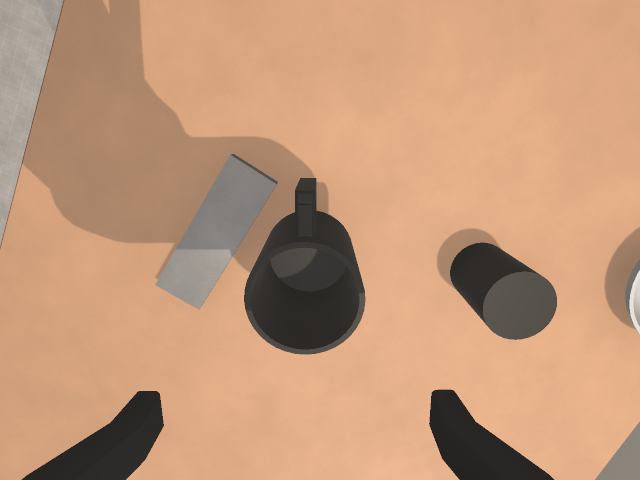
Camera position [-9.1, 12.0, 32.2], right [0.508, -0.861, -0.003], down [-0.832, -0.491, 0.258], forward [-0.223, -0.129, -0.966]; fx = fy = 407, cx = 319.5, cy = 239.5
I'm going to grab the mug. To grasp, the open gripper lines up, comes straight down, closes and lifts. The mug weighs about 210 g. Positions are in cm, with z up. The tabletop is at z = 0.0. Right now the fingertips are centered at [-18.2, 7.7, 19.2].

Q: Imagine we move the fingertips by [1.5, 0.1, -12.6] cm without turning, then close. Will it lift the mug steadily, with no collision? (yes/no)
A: yes

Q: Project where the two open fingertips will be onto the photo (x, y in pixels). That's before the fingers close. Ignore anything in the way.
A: [242, 268] and [393, 267]

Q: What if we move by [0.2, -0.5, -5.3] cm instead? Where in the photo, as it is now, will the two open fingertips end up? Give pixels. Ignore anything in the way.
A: [212, 341] and [413, 340]

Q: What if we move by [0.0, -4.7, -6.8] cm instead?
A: [286, 365] and [468, 364]

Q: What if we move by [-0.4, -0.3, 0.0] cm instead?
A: [163, 421] and [429, 420]
